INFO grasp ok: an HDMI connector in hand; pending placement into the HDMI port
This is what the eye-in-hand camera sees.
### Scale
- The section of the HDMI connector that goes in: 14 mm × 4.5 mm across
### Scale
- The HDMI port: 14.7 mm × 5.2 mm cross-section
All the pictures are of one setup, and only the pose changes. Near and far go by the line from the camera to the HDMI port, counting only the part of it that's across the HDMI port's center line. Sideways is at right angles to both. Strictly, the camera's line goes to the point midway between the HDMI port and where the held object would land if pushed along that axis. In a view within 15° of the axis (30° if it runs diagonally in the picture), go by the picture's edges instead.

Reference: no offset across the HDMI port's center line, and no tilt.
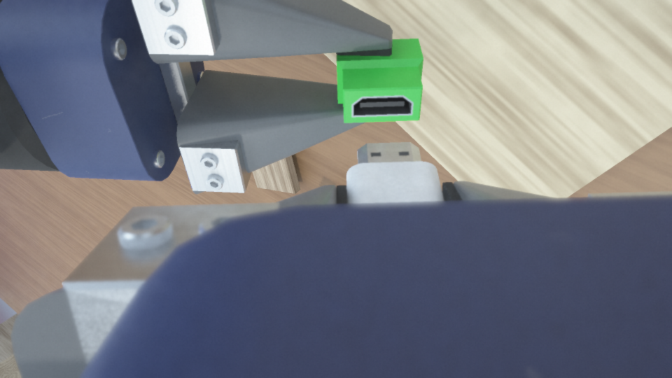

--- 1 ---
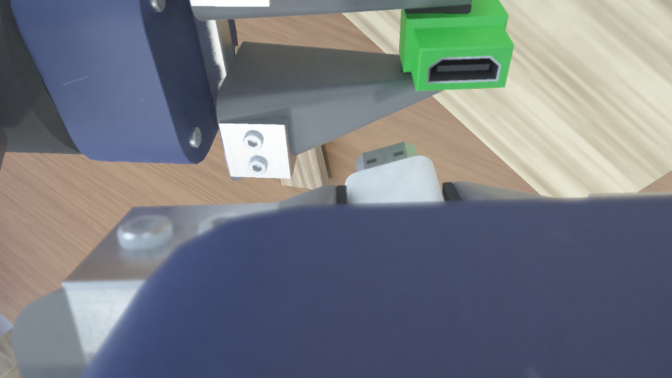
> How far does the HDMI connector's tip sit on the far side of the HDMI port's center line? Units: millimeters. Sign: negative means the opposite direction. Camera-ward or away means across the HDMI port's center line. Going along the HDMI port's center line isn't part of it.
+12.2
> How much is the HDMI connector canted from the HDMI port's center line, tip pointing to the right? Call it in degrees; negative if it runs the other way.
-2
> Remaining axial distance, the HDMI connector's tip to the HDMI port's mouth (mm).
6.2 mm

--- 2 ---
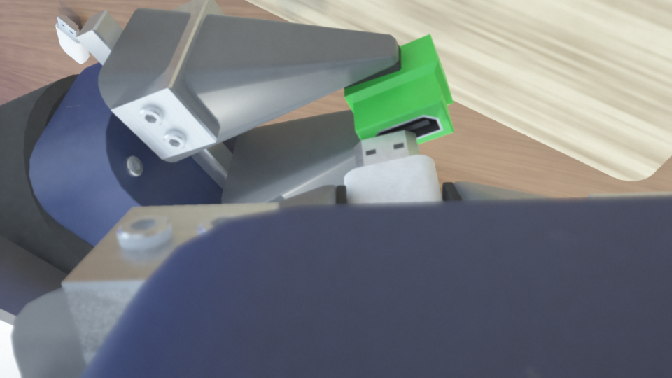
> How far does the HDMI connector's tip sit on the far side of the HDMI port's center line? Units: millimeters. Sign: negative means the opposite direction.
+1.1
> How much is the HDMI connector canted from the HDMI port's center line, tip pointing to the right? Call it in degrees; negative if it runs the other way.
0
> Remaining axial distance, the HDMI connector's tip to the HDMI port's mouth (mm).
0.4 mm

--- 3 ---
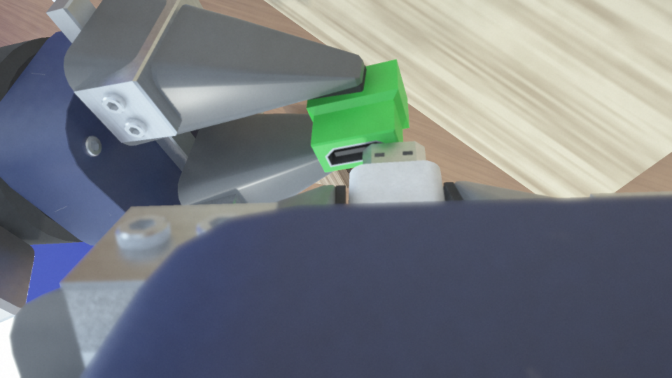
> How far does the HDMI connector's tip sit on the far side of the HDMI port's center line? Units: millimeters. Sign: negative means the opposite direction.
-1.5
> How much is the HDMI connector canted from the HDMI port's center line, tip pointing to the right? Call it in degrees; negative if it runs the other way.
0
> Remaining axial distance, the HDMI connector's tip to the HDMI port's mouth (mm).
0.5 mm

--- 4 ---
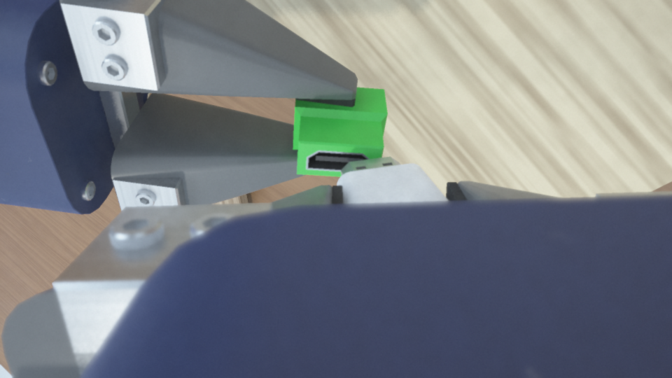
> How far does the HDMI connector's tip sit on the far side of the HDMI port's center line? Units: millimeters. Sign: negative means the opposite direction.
+0.9
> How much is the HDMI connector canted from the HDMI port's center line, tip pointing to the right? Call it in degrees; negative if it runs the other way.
-11
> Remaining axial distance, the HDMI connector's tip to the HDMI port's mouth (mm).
1.6 mm

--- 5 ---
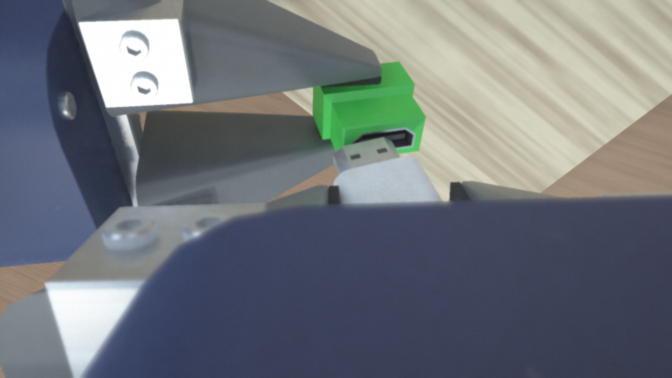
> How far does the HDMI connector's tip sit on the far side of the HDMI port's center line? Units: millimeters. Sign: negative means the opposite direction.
-2.3
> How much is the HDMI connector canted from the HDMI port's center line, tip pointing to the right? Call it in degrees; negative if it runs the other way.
0
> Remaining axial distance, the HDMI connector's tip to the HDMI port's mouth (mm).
1.4 mm

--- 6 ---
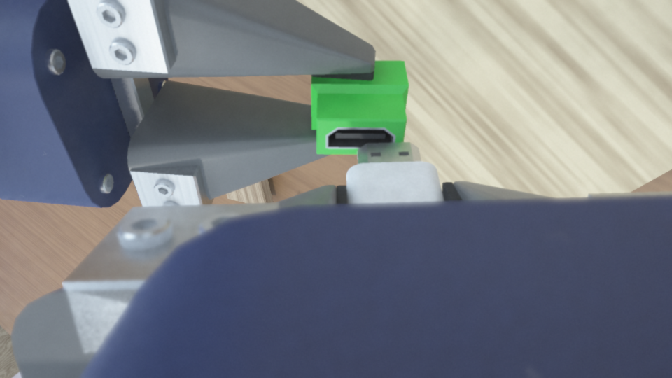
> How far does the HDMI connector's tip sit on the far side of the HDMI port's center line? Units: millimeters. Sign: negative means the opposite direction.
+4.0
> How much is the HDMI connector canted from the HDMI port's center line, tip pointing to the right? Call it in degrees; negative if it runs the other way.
0
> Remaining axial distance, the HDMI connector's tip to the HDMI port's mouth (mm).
0.2 mm

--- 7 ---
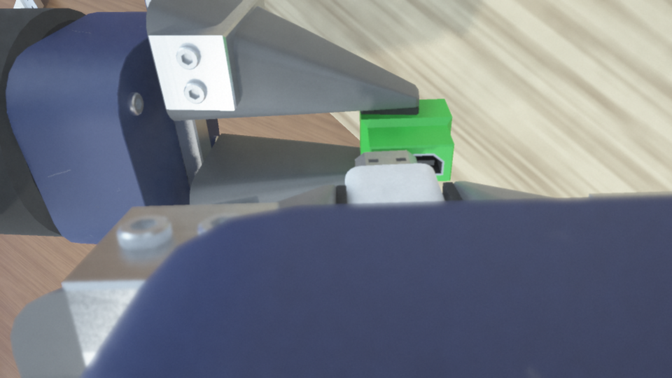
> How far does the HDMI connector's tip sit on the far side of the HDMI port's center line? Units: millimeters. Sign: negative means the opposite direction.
-4.1
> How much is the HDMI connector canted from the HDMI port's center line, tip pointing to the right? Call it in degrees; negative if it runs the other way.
-2
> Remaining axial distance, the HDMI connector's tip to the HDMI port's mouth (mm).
1.6 mm
